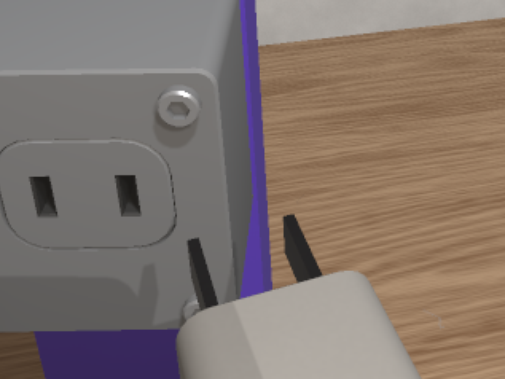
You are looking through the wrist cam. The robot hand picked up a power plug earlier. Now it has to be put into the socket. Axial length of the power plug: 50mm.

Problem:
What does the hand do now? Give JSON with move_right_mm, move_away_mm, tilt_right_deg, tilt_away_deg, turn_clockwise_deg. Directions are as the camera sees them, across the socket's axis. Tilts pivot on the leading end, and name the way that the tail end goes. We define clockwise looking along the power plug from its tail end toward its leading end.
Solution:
{"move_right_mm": -22.7, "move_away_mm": 12.0, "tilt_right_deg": -18, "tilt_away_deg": 7, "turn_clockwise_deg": 0}
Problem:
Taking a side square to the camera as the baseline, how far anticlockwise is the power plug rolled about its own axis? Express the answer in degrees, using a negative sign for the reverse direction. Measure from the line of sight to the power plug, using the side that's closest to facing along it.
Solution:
-12
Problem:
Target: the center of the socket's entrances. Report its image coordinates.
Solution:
(85, 196)
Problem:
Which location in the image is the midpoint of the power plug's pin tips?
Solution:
(242, 243)
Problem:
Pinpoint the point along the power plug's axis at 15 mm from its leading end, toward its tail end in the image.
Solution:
(273, 328)
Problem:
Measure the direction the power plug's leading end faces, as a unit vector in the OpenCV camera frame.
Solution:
[-0.35, -0.40, 0.85]
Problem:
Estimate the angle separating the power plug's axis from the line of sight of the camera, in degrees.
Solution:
43
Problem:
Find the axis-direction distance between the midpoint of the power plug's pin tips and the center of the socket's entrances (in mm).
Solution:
15.2
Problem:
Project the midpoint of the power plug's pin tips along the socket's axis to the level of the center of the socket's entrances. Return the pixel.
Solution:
(252, 170)
